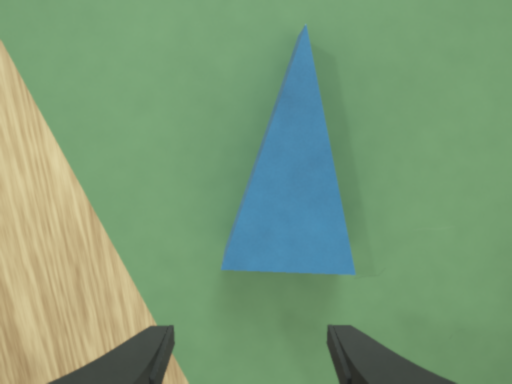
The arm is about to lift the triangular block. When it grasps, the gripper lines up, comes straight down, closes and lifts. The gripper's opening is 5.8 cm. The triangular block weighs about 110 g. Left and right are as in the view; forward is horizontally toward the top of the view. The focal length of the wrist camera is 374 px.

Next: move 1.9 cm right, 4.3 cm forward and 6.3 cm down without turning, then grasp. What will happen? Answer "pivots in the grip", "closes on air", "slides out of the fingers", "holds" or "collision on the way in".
holds

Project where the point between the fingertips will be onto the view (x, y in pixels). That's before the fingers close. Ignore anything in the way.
(286, 189)

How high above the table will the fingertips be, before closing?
2.0 cm
